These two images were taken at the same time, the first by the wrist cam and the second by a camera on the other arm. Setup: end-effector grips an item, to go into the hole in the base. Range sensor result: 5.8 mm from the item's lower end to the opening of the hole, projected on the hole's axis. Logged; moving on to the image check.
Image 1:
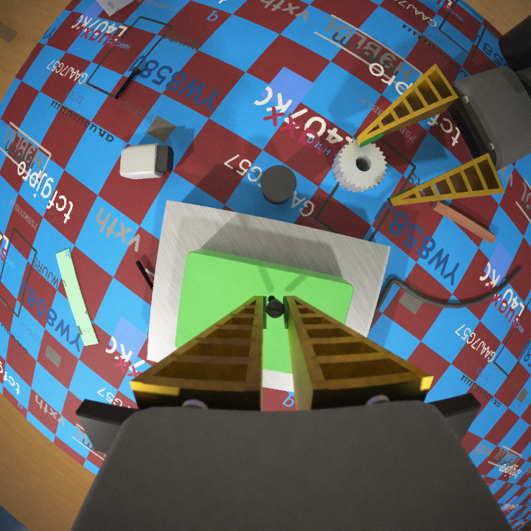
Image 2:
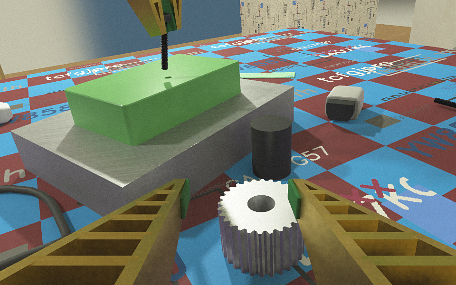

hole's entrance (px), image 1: [271, 299]
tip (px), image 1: [275, 302]
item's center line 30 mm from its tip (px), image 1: [275, 309]
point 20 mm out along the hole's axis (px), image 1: [271, 309]
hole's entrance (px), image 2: [168, 77]
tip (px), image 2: [164, 68]
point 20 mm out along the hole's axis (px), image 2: [162, 43]
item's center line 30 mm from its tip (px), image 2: [163, 15]
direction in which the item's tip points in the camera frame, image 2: [-0.08, 0.86, 0.50]
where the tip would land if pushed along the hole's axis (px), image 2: [166, 78]
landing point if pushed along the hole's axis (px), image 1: [275, 299]

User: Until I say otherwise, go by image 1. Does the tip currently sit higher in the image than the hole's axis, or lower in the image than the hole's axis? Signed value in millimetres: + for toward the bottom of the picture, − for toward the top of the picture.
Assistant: 0.1

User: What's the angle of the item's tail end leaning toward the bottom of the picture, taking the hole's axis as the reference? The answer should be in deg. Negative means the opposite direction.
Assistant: -9

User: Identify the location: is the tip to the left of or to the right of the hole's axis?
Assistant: right

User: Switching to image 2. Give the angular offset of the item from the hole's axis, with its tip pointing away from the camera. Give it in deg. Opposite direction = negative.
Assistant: 5
